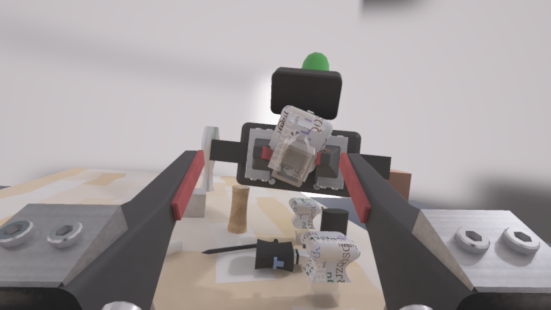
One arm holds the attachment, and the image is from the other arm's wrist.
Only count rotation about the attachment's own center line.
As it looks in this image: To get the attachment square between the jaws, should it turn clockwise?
No

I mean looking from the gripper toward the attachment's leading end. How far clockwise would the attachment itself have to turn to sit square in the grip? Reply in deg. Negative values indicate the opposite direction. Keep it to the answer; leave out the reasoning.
18

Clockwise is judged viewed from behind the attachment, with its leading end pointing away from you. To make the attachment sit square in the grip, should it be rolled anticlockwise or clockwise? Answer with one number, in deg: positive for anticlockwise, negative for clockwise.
-18

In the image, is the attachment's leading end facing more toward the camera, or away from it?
Toward
